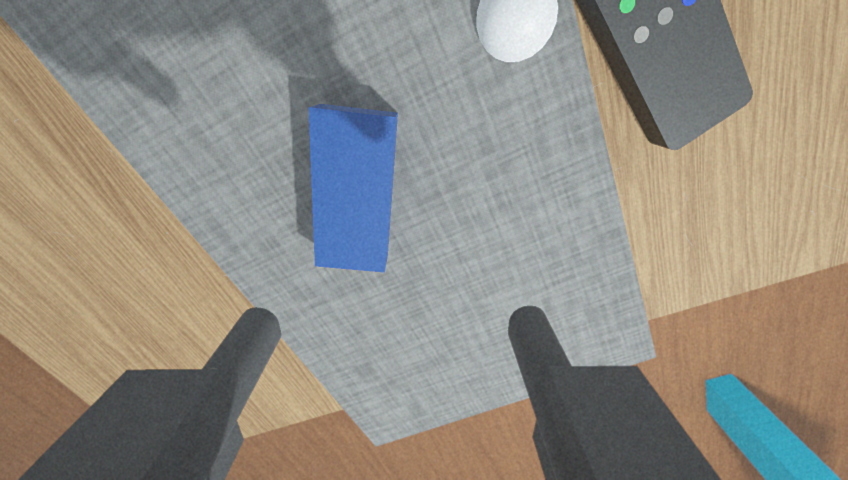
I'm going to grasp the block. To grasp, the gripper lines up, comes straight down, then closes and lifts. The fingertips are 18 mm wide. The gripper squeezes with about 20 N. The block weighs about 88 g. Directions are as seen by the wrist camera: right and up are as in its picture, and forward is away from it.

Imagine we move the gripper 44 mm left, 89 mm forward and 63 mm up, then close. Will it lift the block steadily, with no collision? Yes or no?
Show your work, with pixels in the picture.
Open fingertips: (270, 189) and (402, 188)
Their height above the table: 6 mm
Way in: clear.
The fingers overlap it by 17 mm from their tips.
Width at the pads: 44 mm
Once gripped, the pads press on it head-on.
Weight: about 88 g
Center of mass: (354, 193), 1 mm horizontally from the middle of where it's gripped
The pads can hold that.
Answer: Yes

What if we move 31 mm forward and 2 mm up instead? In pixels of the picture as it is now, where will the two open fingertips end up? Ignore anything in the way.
(309, 304) and (491, 303)

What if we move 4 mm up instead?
(280, 316) and (508, 314)

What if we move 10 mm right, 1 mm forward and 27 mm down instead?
(310, 401) and (536, 399)

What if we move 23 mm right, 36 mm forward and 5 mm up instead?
(363, 295) and (538, 293)

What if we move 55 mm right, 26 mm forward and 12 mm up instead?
(430, 282) and (618, 281)

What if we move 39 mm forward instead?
(314, 305) and (488, 304)

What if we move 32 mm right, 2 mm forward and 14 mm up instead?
(370, 286) and (595, 285)

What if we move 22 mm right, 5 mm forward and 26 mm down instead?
(343, 392) and (562, 390)
